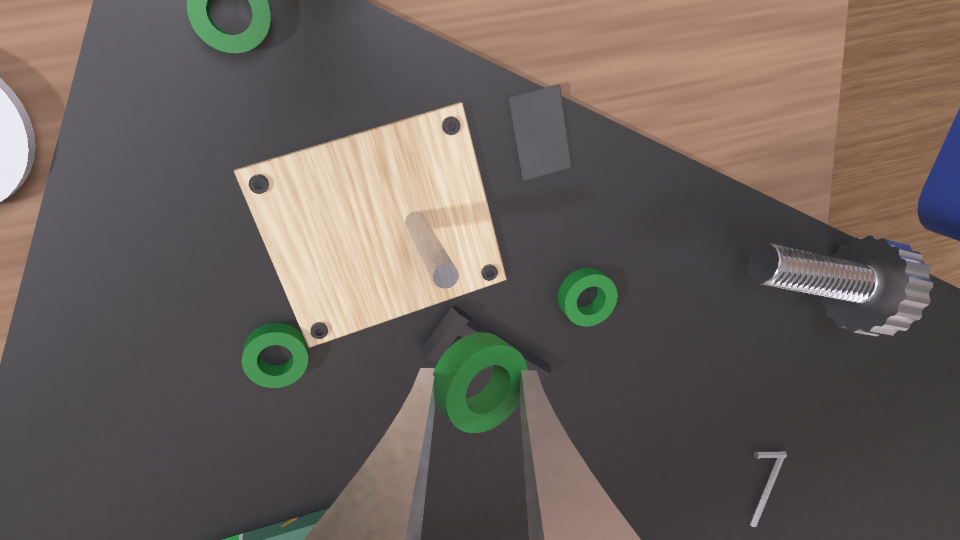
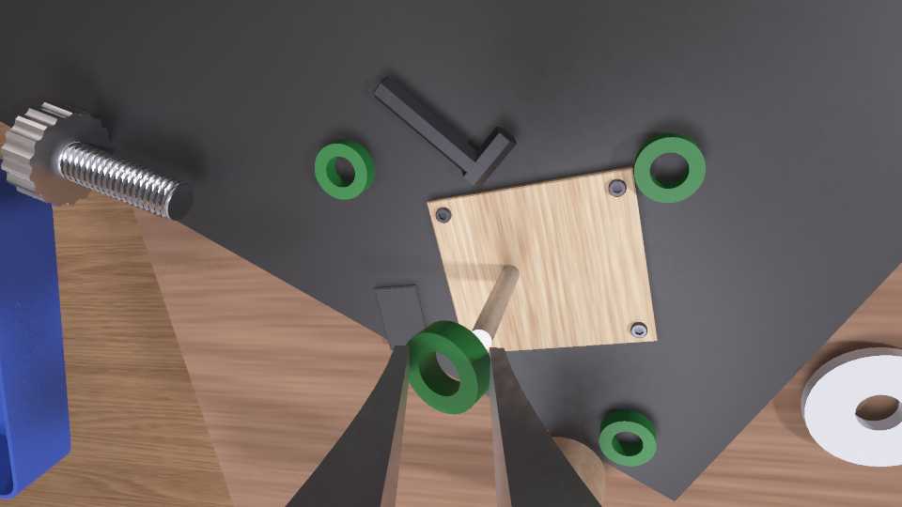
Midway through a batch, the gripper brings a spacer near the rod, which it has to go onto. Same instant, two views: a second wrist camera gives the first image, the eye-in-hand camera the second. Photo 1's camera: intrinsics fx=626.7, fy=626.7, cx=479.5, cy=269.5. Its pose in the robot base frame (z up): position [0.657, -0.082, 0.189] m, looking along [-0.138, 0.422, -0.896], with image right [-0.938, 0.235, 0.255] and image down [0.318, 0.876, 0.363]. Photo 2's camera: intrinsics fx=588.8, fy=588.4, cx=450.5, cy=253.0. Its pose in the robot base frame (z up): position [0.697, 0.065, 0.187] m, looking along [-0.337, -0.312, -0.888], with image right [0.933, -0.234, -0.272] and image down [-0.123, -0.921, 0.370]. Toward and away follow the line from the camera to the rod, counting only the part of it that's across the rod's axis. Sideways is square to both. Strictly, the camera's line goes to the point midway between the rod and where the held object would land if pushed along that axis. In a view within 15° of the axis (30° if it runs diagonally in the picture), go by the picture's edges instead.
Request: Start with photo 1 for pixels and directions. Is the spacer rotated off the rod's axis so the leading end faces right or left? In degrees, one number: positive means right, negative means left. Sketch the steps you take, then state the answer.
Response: Leading end at (471, 375)
10 mm back along its center line: (496, 396)
If it were straight, that would be at (482, 399)
The difference has a component of 13.5 px right
At about 4.78 px/mm, that's 13.5 / 4.78 = 2.8 mm
Its back end leans asin(2.8 / 10) = 16° that way, so its leading end points left
=> -16
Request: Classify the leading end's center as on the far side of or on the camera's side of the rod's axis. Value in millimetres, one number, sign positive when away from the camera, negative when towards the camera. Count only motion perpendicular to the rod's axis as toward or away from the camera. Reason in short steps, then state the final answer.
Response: Photo 1: leading end at (471, 375), rod at (445, 276)
Photo 2: leading end at (455, 359), rod at (480, 340)
Let g be the gap along the axis, d the offset away from photo 1's camera, and s the offset to the right in photo 1
s ≈ -5.3 mm
In photo 1 it looks 22.0 mm out along the axis: 0.43 g + 0.9 d + 0.03 s = 22.0
In photo 2 it looks 6.7 mm out along the axis: 0.55 g - 0.61 d + 0.57 s = 6.7
Solving: g = 29.4 mm, d = 10.6 mm
=> 10.6
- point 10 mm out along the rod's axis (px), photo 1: (454, 291)
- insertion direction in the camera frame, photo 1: [-0.26, -0.36, 0.90]
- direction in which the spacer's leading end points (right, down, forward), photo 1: [-0.54, -0.31, 0.78]
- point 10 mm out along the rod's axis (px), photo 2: (471, 358)
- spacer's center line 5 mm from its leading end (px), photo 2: (444, 369)
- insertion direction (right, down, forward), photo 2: [0.27, -0.37, 0.89]
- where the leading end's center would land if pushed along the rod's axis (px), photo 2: (483, 304)
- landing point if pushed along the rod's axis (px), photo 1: (444, 317)
